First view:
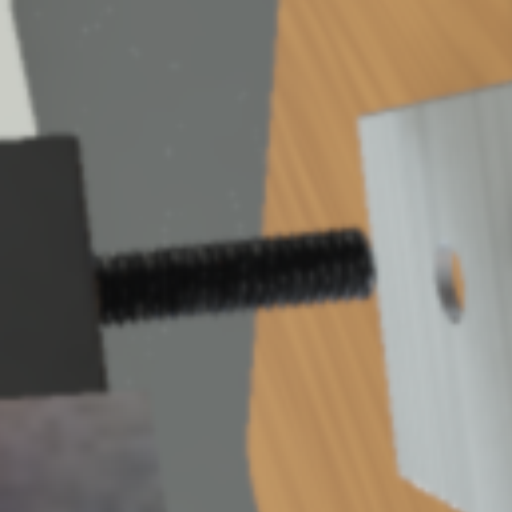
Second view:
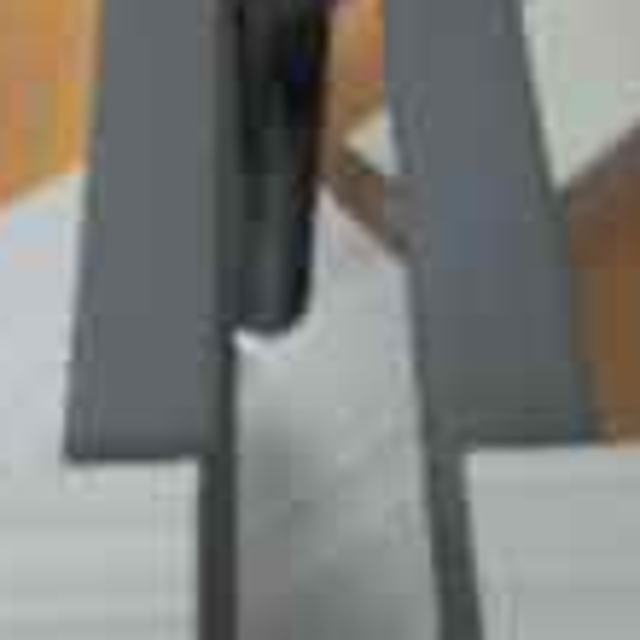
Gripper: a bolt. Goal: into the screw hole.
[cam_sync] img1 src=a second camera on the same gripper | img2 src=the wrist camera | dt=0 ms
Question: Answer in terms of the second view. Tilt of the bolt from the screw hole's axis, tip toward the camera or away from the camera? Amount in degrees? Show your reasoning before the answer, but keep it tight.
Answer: If it were straight, the bolt would be seen about 38° from end-on
It's seen about 34° from end-on
Its tail end leans 38 - 34 = 4° toward the camera, so its tip points away from the camera
Answer: away, 4°

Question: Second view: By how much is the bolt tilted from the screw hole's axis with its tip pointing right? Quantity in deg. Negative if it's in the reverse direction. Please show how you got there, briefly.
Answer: Tip at (263, 298)
20 mm back along its center line: (274, 84)
If it were straight, that would be at (257, 62)
The difference has a component of 15.8 px right
At about 18.29 px/mm, that's 15.8 / 18.29 = 0.9 mm
Its tail end leans asin(0.9 / 20) = 3° that way, so its tip points left
Answer: -3

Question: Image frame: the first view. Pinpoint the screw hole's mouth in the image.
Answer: (449, 281)

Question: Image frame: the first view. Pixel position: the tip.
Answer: (362, 262)

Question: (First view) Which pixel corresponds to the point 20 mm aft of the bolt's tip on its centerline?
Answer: (115, 288)

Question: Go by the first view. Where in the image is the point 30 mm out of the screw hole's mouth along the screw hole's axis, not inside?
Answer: (77, 313)

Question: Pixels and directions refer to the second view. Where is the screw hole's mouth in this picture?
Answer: (221, 375)

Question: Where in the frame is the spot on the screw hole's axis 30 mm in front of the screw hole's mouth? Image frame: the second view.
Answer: (207, 27)

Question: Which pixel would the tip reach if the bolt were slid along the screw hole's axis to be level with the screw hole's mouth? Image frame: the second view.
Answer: (264, 374)

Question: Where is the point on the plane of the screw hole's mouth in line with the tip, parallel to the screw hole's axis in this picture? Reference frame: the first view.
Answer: (452, 255)
